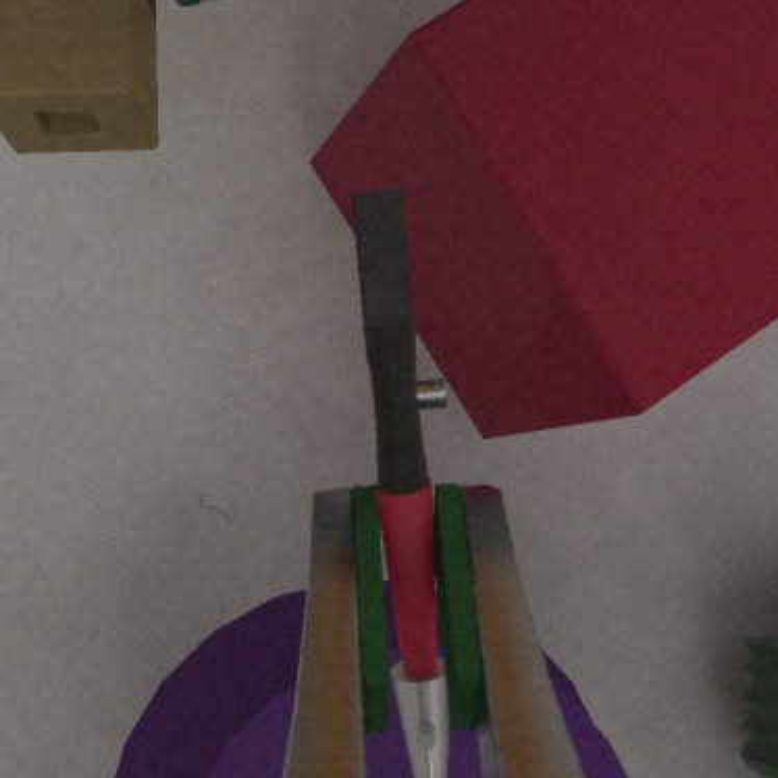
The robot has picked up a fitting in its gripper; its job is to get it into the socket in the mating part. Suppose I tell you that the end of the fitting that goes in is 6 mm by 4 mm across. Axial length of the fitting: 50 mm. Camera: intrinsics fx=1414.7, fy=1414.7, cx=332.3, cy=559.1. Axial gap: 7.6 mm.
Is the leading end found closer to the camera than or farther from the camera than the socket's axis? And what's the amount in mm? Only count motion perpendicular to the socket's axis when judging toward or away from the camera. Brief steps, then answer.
Leading end at [376, 193], socket at [69, 125]
Gap along the axis ≈ 7.6 mm
Pushed straight in, it lands at [374, 98]
Its miss has a component of 27.5 px closer to the camera
Scale that way ≈ 4.14 px/mm
Offset = 27.5 / 4.14 = 6.6 mm
So: 6.6 mm closer

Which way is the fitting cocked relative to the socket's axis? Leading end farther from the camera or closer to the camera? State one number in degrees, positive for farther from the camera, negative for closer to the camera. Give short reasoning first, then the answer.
If it were straight, the fitting would be seen about 74° from end-on
It's seen about 85° from end-on
Its rear end leans 85 - 74 = 11° farther from the camera, so its leading end points closer to the camera
So: -11

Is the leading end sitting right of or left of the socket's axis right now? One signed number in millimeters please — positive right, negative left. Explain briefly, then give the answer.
Leading end at [376, 193], socket at [69, 125]
Gap along the axis ≈ 7.6 mm
Pushed straight in, it lands at [374, 98]
Its miss has a component of 305.6 px right
Scale that way ≈ 12.23 px/mm
Offset = 305.6 / 12.23 = 25.0 mm
So: 25.0

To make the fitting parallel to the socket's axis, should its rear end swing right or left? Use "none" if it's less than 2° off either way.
Left

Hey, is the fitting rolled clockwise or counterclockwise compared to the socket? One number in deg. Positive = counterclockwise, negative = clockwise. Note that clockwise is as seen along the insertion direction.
3

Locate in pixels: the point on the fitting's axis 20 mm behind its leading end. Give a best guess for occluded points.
[399, 441]

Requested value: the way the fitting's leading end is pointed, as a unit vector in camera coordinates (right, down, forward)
[-0.10, -0.98, -0.17]

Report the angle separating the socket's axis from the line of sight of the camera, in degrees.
72

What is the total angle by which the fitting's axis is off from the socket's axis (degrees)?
12
